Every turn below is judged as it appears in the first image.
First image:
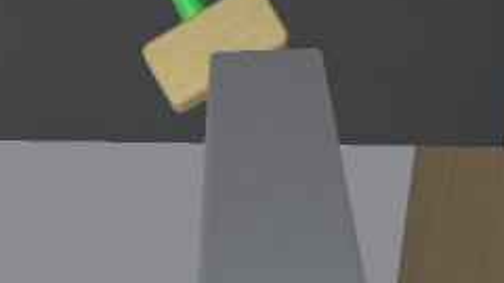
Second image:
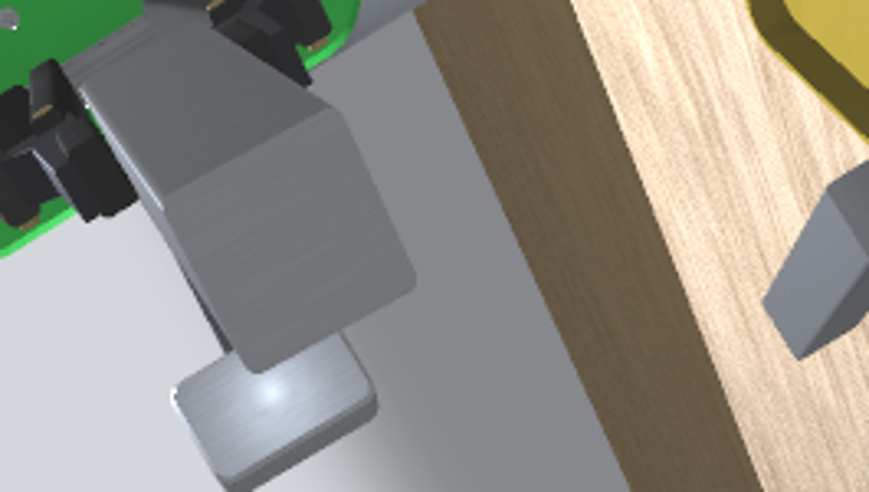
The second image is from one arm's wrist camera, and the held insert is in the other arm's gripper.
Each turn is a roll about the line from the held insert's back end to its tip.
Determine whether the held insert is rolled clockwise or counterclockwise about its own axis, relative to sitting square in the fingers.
Counterclockwise
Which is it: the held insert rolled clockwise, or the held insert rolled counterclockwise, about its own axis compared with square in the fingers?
Counterclockwise
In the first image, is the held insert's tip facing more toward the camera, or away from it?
Away
